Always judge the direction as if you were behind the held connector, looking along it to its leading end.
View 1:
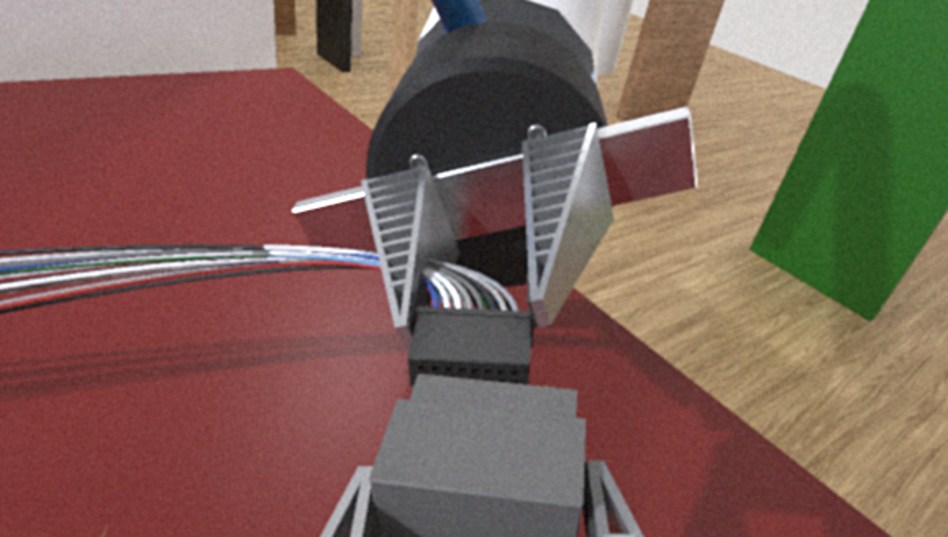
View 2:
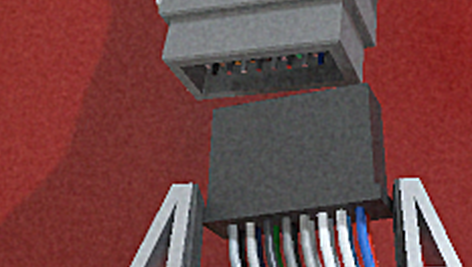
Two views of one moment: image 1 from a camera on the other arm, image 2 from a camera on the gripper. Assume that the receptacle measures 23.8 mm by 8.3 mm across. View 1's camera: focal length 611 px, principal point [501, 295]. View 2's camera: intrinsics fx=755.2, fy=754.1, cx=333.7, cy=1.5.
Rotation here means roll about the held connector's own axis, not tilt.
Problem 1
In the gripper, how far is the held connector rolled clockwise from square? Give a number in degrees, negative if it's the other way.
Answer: -16.8

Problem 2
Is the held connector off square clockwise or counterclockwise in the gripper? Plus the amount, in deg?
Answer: 16.8 degrees counterclockwise
